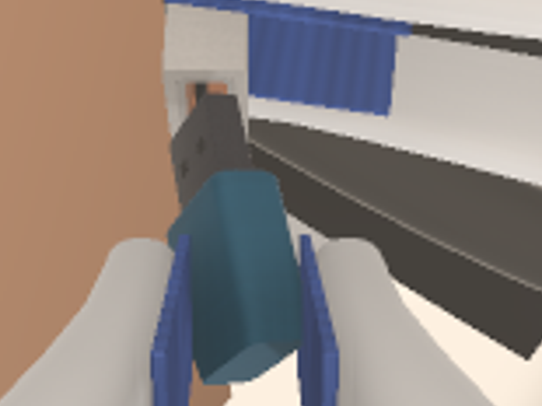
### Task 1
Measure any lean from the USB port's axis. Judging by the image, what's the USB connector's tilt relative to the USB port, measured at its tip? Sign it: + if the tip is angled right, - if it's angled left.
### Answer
-11°
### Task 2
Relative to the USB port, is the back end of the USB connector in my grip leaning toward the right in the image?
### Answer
Yes
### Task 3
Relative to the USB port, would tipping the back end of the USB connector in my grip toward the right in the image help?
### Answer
No
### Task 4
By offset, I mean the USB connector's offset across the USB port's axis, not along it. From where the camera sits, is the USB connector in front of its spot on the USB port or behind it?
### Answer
in front
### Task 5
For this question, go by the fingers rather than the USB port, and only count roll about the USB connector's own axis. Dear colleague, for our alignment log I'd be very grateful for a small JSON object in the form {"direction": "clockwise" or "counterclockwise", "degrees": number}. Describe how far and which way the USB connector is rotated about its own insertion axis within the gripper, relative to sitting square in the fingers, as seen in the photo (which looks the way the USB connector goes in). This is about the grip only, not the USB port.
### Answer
{"direction": "clockwise", "degrees": 26}
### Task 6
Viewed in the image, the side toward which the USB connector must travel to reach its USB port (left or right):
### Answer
Right
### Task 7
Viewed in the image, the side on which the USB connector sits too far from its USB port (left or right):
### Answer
Left
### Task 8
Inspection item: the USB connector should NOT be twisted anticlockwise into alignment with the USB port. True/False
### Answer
False
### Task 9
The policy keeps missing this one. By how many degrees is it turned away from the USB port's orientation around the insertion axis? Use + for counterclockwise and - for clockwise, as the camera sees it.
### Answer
-26°
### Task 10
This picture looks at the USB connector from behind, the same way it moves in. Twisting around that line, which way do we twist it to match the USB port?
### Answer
Counterclockwise.
